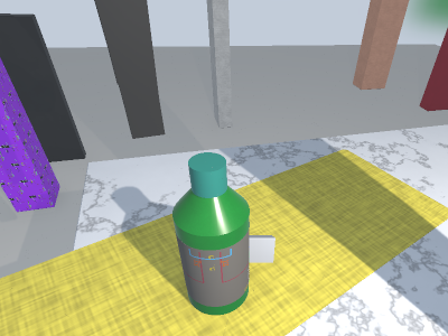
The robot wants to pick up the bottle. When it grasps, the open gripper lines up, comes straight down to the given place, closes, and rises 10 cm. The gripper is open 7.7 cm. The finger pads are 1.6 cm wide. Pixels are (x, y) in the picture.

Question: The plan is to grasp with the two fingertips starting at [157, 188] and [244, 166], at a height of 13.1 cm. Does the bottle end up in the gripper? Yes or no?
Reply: No
